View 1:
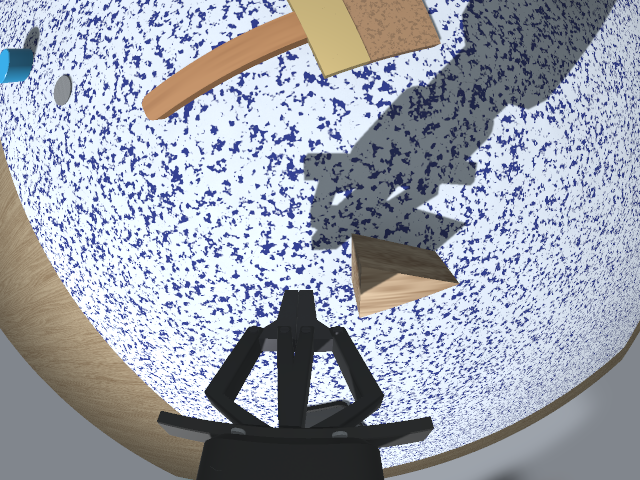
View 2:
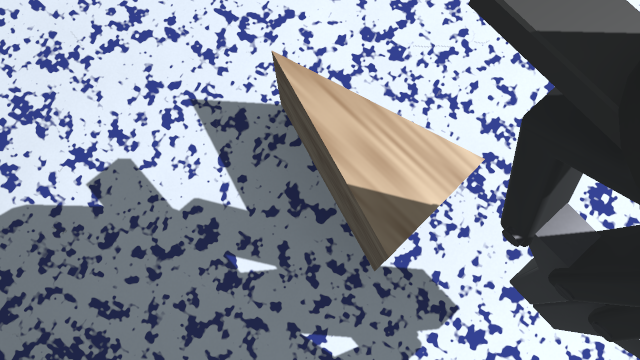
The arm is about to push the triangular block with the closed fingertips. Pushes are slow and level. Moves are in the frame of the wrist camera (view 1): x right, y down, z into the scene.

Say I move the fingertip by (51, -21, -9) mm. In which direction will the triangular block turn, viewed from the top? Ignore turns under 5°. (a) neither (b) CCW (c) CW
c

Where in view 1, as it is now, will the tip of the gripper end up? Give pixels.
(388, 262)

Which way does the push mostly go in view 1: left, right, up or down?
right

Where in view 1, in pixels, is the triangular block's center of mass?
(387, 271)

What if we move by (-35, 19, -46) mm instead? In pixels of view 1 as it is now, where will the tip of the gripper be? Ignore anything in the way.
(217, 352)

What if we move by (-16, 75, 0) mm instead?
(278, 400)

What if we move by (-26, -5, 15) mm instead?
(261, 283)
